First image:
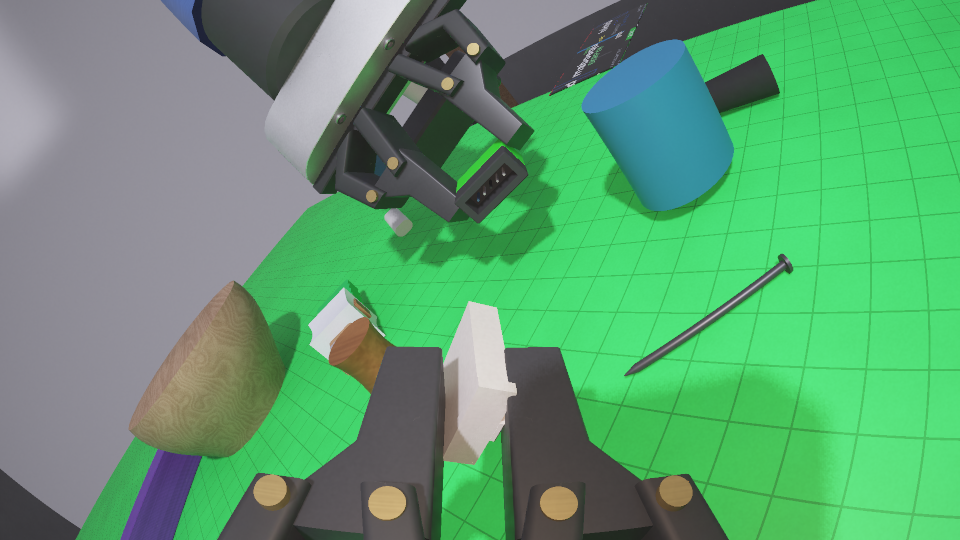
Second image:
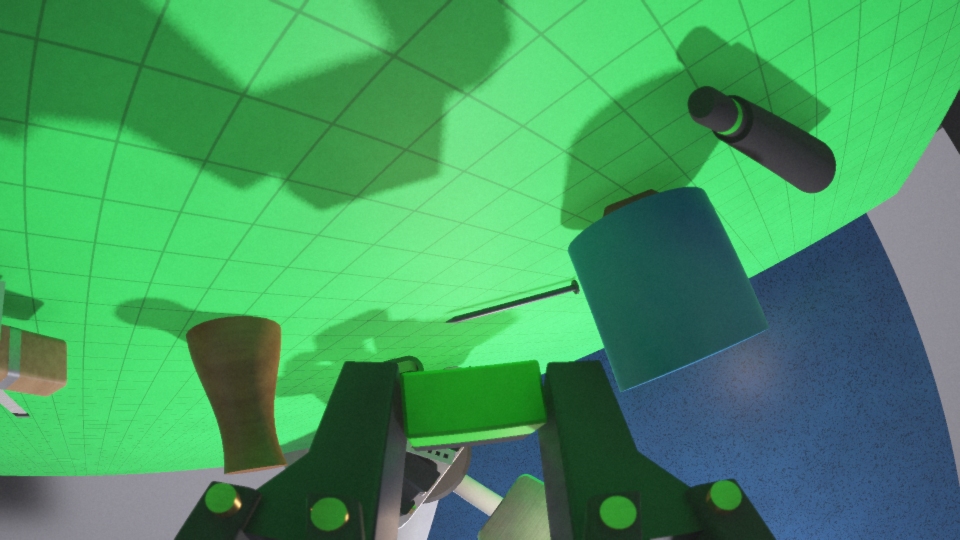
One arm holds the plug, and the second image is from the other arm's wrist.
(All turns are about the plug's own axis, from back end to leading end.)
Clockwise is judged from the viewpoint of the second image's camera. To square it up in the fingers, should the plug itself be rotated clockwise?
Yes
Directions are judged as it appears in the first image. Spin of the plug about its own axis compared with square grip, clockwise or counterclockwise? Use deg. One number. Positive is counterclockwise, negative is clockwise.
-19
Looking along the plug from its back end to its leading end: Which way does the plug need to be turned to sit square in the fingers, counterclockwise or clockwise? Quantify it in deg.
Counterclockwise, 19 deg
